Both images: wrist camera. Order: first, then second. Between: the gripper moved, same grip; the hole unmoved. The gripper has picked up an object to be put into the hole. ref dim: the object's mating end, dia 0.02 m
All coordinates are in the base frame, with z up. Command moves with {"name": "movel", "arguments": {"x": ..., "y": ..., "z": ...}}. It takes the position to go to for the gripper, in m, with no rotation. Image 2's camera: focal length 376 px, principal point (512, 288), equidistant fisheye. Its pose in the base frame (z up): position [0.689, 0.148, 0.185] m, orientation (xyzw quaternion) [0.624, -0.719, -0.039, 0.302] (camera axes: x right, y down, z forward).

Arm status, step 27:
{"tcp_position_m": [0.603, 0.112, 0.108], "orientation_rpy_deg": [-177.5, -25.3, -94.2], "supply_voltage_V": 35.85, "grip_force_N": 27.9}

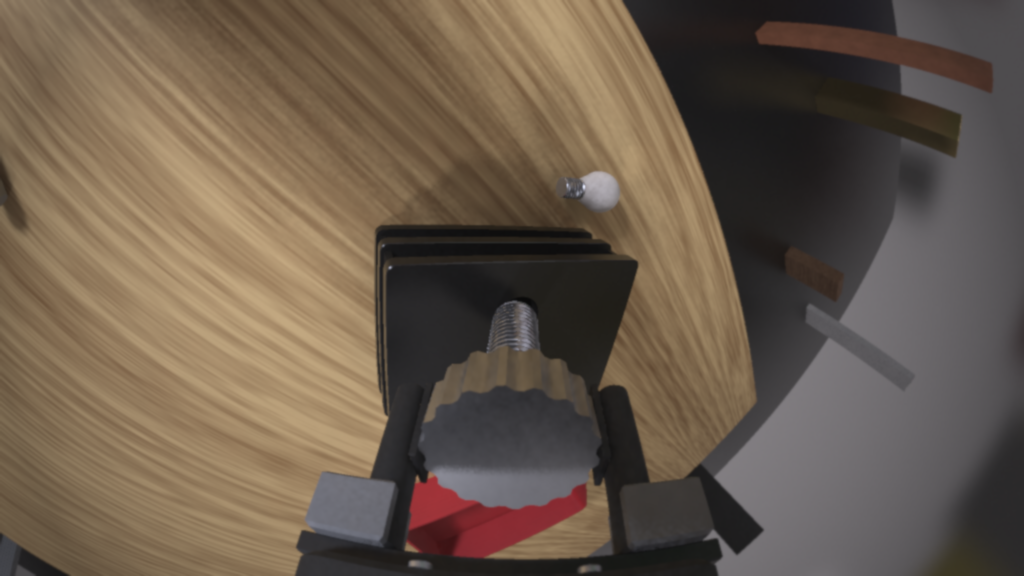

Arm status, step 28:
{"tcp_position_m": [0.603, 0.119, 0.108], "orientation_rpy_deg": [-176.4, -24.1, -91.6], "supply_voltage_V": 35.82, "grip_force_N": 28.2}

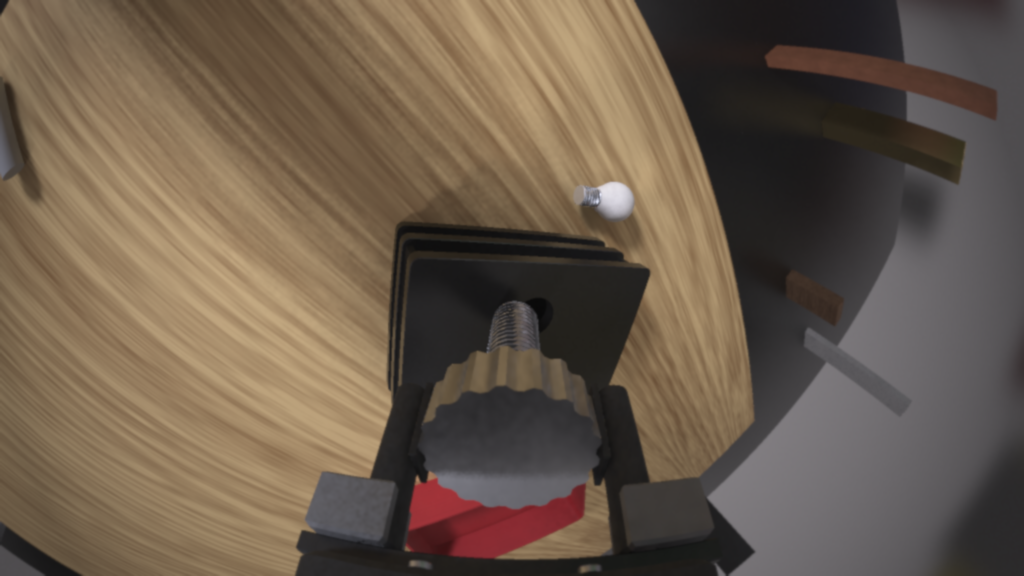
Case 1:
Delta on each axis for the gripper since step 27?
[0.000, 0.007, 0.000]

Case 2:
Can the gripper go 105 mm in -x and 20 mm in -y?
{"name": "movel", "arguments": {"x": 0.498, "y": 0.099, "z": 0.108}}
